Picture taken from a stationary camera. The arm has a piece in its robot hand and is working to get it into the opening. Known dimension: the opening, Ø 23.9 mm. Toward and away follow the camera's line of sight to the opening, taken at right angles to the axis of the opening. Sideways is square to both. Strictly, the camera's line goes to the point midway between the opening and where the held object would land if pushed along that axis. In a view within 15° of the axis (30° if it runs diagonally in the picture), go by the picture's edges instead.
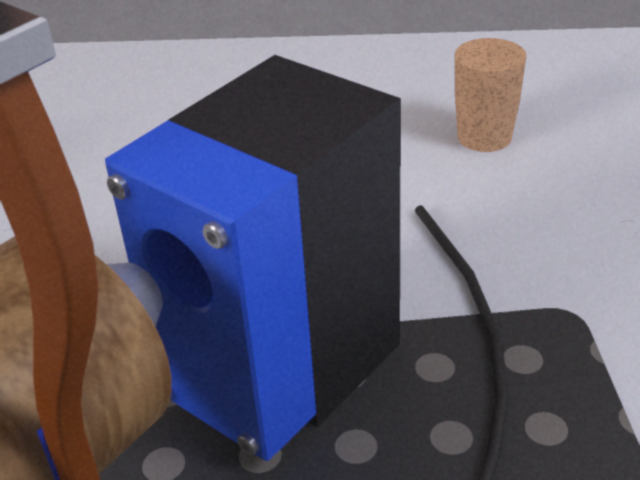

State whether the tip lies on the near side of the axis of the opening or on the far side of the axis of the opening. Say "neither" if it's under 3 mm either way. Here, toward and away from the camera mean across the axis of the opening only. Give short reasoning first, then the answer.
Tip at (138, 289), opening at (176, 271)
Gap along the axis ≈ 7.0 mm
Pushed straight in, it lands at (158, 275)
Its miss has a component of 16.9 px to the far side
Scale that way ≈ 1.77 px/mm
Offset = 16.9 / 1.77 = 9.5 mm
Answer: Far side
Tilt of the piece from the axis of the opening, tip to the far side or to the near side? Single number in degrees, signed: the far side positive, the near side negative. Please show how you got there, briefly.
Tip at (138, 289)
30 mm back along its center line: (54, 353)
If it were straight, that would be at (47, 356)
The difference has a component of 6.5 px to the near side
At about 1.42 px/mm, that's 6.5 / 1.42 = 4.6 mm
Its tail end leans asin(4.6 / 30) = 9° that way, so its tip points to the far side
Answer: 9
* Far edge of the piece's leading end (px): (125, 299)
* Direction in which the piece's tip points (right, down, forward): [0.53, -0.47, 0.70]
